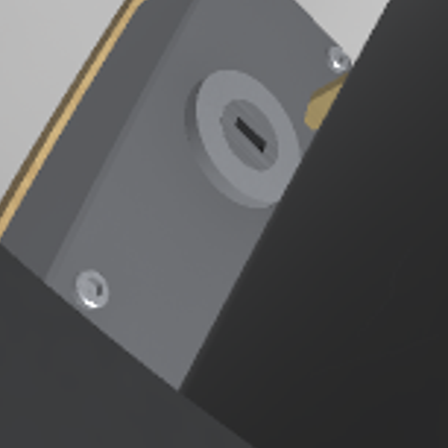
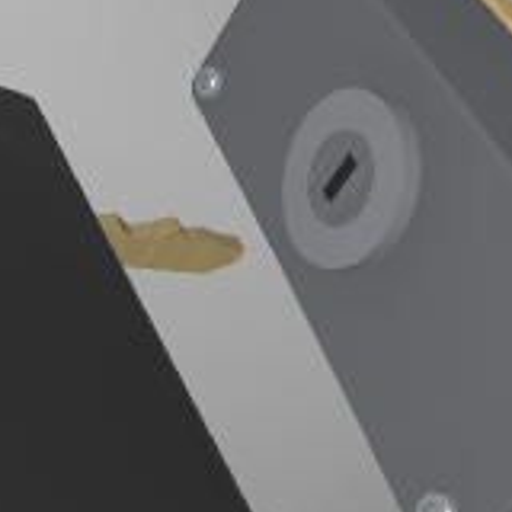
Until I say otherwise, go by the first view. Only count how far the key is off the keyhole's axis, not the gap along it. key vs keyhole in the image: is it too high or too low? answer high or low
low
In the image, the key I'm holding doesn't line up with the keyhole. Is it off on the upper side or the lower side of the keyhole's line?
lower
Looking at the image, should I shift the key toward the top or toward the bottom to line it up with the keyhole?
Shift it toward the top of the image.
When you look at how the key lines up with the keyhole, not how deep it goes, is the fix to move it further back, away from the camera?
Yes
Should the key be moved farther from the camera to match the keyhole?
Yes
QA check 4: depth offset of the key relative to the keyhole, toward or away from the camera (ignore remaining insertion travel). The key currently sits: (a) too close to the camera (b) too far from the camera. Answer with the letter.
a
